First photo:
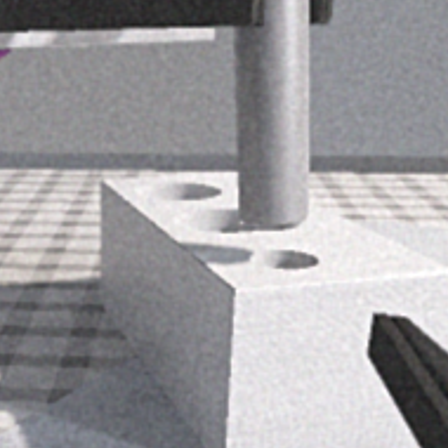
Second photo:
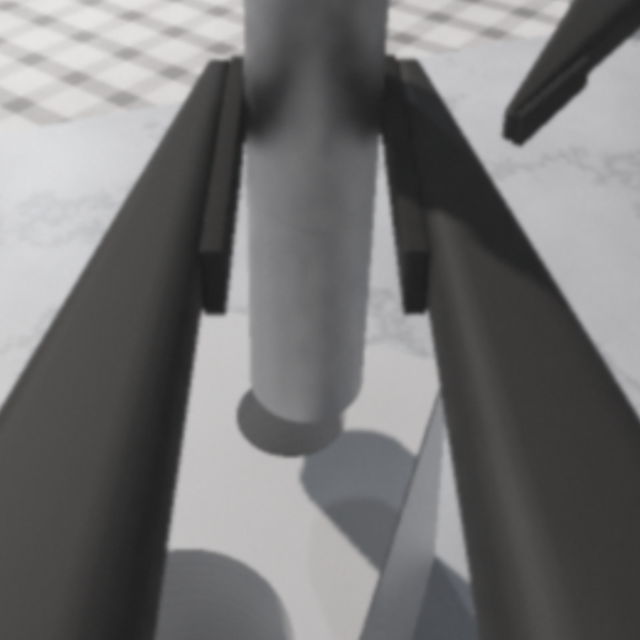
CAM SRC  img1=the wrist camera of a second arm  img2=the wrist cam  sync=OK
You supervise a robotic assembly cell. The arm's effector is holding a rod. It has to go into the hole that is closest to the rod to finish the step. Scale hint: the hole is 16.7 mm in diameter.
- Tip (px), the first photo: (273, 225)
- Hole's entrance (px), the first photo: (284, 259)
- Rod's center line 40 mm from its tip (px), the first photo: (270, 49)
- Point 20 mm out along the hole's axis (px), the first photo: (291, 176)
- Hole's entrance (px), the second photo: (291, 413)
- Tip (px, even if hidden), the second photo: (306, 384)
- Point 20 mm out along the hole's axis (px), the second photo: (289, 309)
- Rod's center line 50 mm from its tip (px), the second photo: (313, 98)
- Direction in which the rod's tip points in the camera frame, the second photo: [-0.01, 0.84, 0.54]
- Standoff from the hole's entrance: 8 mm
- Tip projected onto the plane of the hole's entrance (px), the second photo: (306, 425)
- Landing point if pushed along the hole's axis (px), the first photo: (270, 258)
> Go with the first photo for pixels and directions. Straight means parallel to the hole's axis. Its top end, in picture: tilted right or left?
left
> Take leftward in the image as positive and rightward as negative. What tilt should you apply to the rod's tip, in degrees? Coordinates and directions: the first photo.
5°
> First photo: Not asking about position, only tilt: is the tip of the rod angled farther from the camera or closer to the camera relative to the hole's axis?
Closer
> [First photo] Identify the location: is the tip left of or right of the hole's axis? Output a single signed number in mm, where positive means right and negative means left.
-3
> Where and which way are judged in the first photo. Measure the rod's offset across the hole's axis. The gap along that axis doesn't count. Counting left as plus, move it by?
-3 mm
